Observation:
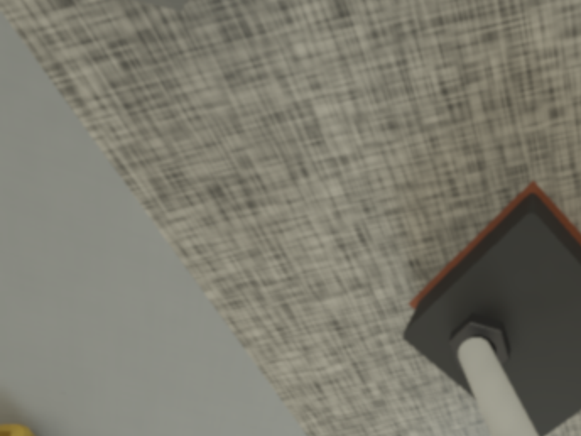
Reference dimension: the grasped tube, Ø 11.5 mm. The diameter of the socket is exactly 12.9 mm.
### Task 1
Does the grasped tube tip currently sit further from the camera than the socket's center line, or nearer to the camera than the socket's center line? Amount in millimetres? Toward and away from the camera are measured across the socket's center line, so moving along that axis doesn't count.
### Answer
5 mm nearer
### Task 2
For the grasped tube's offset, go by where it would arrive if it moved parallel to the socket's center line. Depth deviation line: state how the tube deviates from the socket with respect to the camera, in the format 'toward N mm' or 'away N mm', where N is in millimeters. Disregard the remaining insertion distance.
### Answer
toward 5 mm
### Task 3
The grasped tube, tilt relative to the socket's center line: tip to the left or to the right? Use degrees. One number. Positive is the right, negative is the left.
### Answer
-18.4
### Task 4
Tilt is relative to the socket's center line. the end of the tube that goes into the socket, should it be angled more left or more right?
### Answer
right
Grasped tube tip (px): (474, 352)
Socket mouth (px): (479, 351)
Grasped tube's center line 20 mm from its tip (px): (488, 382)
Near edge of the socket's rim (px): (482, 335)
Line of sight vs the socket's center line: 29.5°
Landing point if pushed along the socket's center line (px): (478, 337)
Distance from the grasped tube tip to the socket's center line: 6 mm
